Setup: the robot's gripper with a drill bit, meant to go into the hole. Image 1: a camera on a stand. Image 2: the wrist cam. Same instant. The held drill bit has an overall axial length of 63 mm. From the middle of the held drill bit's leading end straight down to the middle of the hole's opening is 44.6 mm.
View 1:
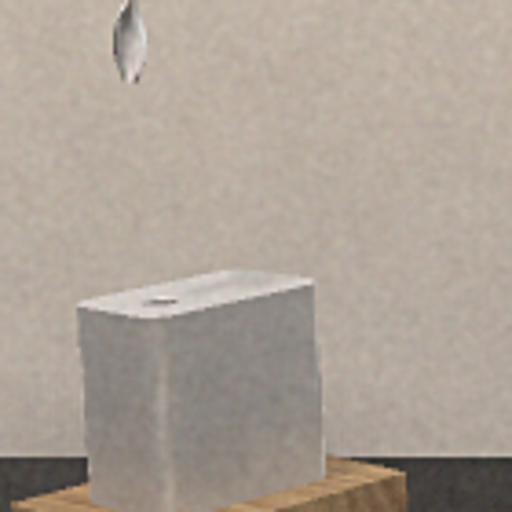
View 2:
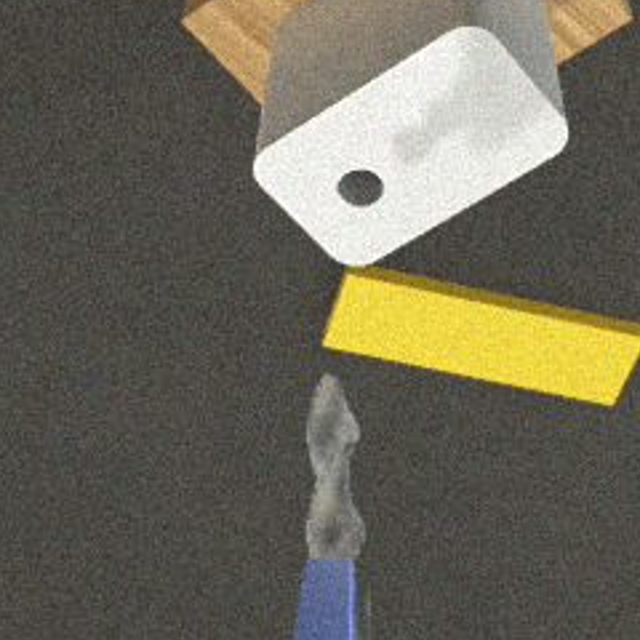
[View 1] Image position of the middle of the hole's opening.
[159, 301]
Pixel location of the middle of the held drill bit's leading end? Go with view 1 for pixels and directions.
[130, 82]
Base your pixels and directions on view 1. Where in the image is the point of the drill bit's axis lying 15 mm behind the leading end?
[129, 6]
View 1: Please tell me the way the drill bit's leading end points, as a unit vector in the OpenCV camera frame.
[0.01, 1.00, 0.04]
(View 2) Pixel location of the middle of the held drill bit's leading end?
[332, 394]
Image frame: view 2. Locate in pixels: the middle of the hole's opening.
[360, 189]
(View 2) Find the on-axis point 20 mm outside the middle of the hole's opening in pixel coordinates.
[357, 271]
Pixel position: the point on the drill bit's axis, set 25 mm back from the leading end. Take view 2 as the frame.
[336, 532]
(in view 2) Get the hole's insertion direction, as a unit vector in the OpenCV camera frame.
[-0.02, -0.54, 0.84]
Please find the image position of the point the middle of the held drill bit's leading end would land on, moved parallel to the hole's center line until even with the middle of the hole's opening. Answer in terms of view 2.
[343, 189]
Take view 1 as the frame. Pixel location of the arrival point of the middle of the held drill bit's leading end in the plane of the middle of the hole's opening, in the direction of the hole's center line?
[145, 302]
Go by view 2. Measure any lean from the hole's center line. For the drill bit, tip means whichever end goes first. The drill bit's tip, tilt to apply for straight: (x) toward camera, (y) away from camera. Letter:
x
